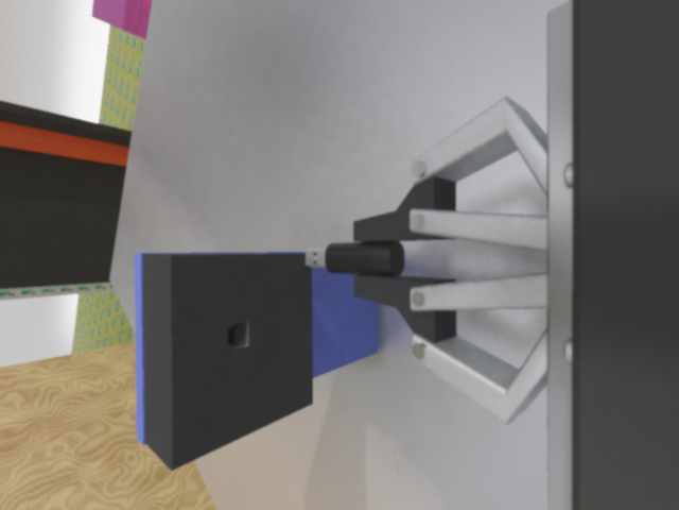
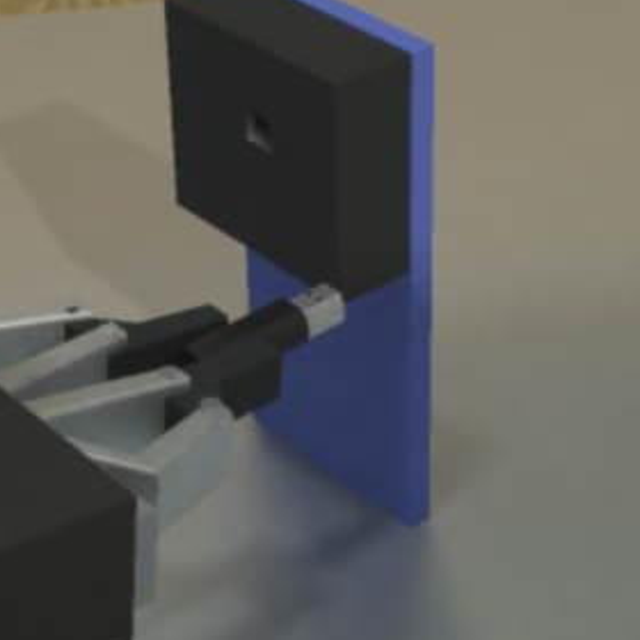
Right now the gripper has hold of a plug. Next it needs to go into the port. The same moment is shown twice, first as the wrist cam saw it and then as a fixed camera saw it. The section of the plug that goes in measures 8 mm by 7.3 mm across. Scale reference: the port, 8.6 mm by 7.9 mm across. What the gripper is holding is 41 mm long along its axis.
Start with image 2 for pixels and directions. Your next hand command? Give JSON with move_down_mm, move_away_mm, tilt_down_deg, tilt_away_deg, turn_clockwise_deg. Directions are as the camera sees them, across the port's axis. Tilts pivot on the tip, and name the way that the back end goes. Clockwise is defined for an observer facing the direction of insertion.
{"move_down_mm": -43.4, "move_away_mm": 0.4, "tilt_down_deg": -1, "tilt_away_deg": -1, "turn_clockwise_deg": 0}
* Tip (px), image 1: [311, 257]
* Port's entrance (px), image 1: [238, 335]
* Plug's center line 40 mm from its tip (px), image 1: [394, 258]
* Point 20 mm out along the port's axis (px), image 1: [274, 346]
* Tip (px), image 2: [333, 300]
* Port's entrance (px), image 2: [259, 130]
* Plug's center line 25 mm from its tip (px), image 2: [249, 342]
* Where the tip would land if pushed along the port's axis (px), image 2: [333, 300]
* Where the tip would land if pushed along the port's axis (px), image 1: [311, 257]
